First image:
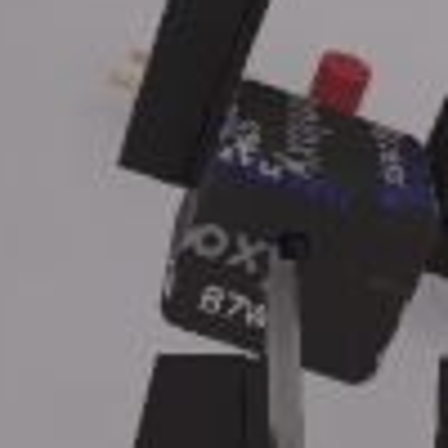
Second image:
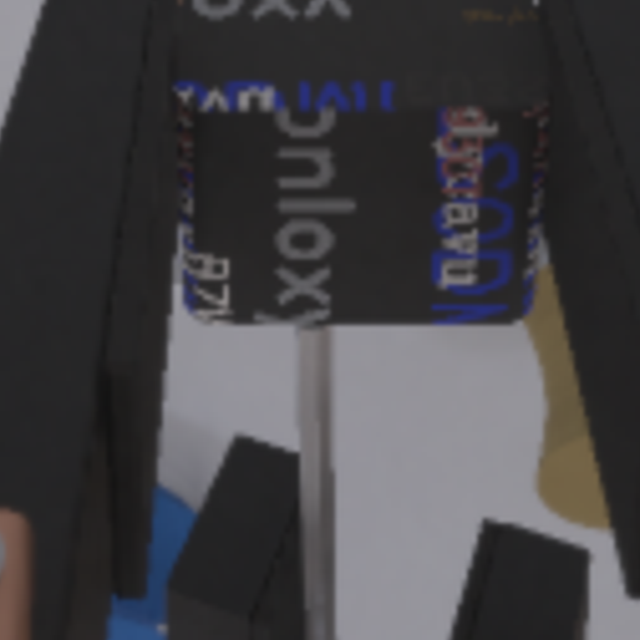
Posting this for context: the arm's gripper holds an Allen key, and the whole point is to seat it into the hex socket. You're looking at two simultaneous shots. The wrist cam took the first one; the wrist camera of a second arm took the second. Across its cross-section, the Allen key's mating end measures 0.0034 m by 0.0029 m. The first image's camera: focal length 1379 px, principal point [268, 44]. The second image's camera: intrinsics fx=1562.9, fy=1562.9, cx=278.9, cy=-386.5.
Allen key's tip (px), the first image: [281, 276]
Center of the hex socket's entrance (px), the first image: [293, 248]
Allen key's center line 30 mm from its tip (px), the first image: [286, 441]
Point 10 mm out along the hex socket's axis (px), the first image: [293, 291]
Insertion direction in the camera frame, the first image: [0.02, -0.34, 0.94]
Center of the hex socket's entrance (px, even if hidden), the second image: [333, 234]
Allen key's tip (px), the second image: [313, 315]
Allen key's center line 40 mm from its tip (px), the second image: [319, 620]
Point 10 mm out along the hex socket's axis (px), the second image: [331, 321]
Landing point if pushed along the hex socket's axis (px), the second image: [314, 239]
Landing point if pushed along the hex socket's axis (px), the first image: [282, 239]
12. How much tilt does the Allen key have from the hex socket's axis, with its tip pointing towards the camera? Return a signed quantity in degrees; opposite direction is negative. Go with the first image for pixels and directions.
0.5
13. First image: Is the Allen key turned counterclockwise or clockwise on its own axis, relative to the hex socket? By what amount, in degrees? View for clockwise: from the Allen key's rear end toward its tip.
Unclear from this view: somewhere between 2.0 degrees counterclockwise and 40.0 degrees counterclockwise. I'd look again from closer, or from another side.
